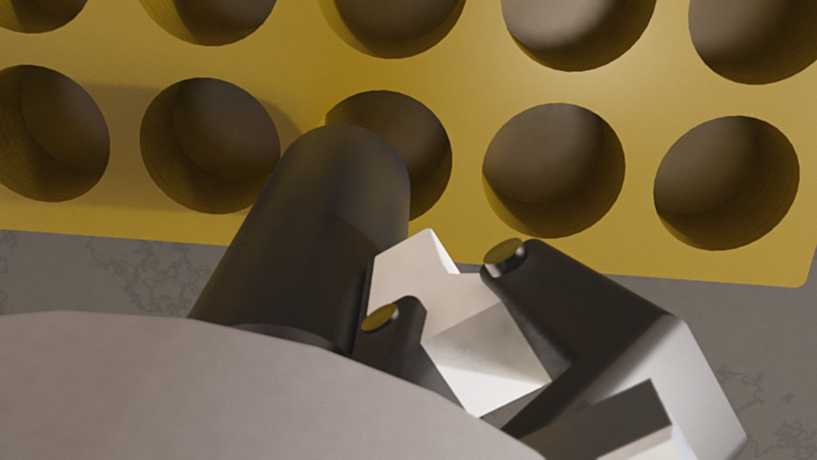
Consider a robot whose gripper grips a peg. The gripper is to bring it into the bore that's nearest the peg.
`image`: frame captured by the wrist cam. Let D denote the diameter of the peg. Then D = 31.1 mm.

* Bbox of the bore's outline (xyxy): [310, 90, 452, 226]
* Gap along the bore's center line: 18.1 mm
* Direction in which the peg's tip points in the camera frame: [0.03, -0.37, 0.93]
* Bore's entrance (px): (381, 160)
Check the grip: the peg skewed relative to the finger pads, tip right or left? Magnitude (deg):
0 degrees
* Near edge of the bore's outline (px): (400, 92)
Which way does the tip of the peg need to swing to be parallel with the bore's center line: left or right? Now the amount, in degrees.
Right, 1 degree
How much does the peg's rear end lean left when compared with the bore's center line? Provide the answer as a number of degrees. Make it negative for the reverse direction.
-1
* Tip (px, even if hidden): (343, 187)
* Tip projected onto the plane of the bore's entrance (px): (350, 163)
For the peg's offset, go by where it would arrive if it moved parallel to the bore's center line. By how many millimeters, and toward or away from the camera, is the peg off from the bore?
2.9 mm away from the camera.
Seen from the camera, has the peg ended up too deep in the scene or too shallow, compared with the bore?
Too deep
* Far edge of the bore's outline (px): (363, 224)
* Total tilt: 1 degree
